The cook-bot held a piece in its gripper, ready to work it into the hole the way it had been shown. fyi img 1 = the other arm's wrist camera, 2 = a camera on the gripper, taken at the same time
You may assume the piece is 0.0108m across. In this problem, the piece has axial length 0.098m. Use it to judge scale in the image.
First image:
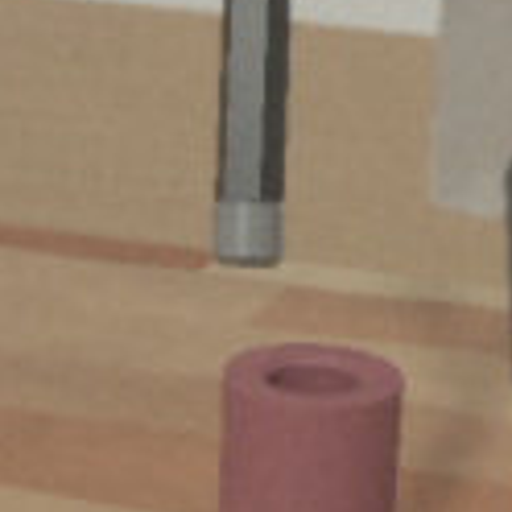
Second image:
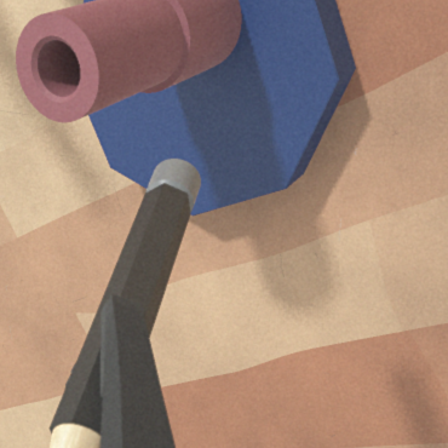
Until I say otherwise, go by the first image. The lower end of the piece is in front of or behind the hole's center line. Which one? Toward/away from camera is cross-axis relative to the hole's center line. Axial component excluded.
behind
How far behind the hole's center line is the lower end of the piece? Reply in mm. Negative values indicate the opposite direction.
38
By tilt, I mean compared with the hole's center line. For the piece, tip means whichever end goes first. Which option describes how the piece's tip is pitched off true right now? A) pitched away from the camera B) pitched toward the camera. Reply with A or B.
B
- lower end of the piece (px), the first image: [246, 265]
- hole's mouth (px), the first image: [313, 374]
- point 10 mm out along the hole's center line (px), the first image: [316, 303]
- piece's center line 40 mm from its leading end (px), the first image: [256, 5]
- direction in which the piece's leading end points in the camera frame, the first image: [-0.04, 1.00, 0.00]
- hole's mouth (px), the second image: [55, 69]
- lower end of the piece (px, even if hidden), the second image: [177, 176]
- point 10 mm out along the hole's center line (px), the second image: [29, 79]
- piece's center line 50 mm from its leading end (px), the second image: [117, 340]
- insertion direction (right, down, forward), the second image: [0.56, -0.48, 0.67]
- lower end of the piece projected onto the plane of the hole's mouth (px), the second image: [183, 173]
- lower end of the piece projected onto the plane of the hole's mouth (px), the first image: [246, 282]
